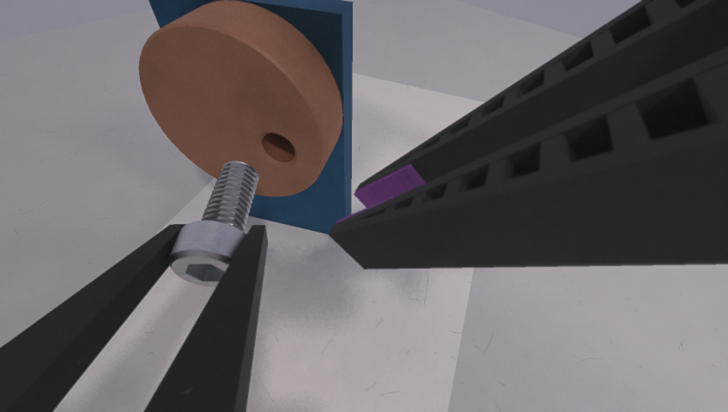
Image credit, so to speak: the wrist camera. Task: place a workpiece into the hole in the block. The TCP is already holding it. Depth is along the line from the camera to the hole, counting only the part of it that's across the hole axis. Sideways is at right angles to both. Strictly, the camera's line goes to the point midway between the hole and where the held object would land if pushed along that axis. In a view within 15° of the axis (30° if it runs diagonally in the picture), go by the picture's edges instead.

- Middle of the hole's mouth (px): (276, 150)
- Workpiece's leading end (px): (241, 173)
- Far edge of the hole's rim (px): (269, 159)
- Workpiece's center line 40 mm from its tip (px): (214, 251)
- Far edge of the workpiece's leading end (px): (235, 182)
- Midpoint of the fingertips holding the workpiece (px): (221, 231)
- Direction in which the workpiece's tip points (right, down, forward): [-0.01, -0.78, 0.63]
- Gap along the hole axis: 19 mm
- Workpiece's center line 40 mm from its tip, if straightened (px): (184, 246)
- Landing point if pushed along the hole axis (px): (261, 147)
